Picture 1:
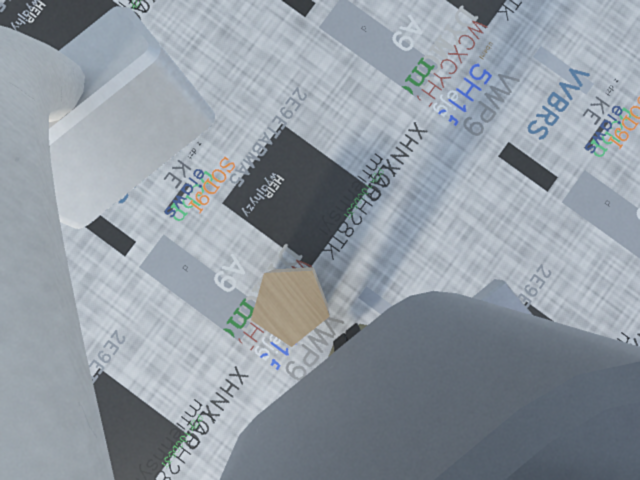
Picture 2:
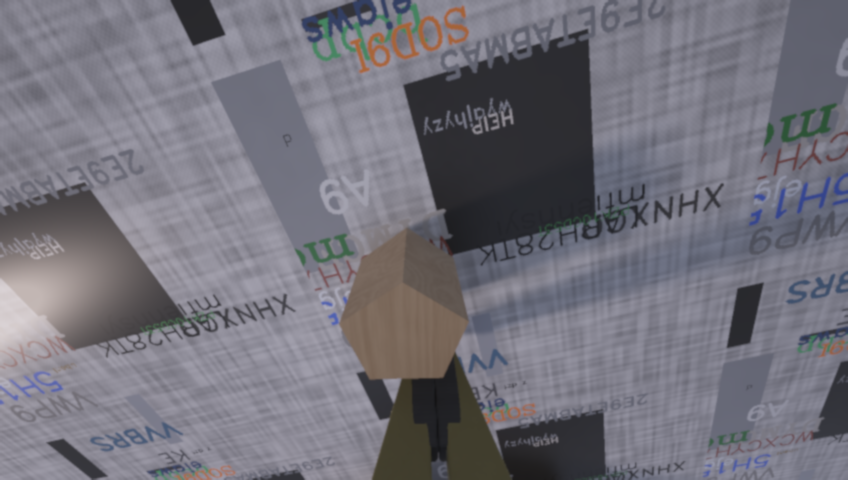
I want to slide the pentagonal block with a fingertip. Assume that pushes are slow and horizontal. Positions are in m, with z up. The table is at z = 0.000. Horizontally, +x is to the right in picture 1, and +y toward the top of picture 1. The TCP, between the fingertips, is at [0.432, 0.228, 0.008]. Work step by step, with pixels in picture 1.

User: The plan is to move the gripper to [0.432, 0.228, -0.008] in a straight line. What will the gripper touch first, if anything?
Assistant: Path of the gripper's tip: [348, 337] to [346, 330]
Height above the table: 0.008 m to -0.008 m
After 0.009 m, a finger hits the table at [354, 320].
Answer: The table
